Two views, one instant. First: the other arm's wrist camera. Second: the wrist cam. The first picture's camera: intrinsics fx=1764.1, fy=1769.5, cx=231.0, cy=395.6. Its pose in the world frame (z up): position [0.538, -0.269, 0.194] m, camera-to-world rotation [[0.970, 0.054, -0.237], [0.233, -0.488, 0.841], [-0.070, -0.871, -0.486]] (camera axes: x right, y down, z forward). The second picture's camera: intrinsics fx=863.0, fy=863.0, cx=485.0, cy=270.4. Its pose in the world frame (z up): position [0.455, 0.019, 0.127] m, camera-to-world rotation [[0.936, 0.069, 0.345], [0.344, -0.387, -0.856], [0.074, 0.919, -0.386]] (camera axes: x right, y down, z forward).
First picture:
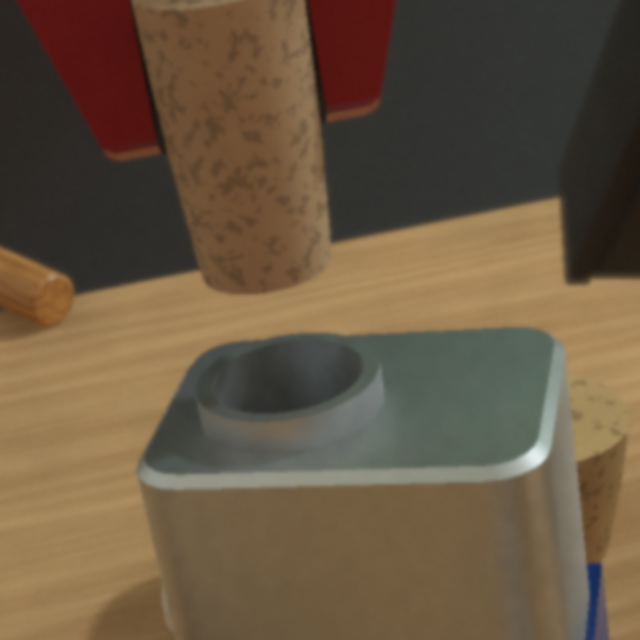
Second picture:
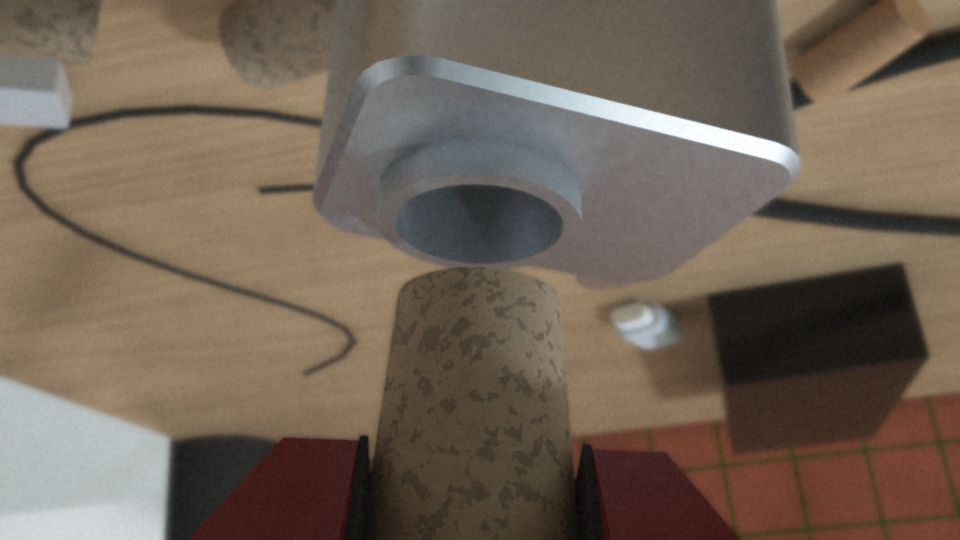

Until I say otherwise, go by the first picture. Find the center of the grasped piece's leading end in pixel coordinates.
[266, 265]
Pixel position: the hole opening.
[287, 375]
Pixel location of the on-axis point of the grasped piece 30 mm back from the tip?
[227, 48]
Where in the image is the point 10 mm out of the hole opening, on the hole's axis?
[274, 307]
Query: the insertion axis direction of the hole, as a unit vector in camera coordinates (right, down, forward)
[0.17, 0.87, 0.46]
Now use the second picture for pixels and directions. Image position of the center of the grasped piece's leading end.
[478, 301]
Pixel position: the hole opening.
[479, 227]
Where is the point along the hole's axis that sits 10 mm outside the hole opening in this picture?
[476, 303]
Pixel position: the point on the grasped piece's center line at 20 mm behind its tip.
[472, 489]
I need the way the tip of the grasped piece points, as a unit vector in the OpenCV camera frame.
[0.03, -0.91, 0.42]
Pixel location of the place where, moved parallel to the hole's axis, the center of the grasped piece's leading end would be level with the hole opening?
[482, 197]
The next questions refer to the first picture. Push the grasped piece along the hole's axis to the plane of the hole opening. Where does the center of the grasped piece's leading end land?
[282, 351]
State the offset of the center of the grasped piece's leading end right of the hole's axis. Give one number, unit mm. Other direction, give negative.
0.0
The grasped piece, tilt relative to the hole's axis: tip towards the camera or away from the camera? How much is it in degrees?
0°
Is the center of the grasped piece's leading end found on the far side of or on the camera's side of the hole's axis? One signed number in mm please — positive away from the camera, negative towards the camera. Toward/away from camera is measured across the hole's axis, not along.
7.4
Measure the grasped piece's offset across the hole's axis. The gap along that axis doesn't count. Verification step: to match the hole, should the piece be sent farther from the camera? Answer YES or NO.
NO
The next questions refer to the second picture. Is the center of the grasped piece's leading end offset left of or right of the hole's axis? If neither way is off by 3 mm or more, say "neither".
neither
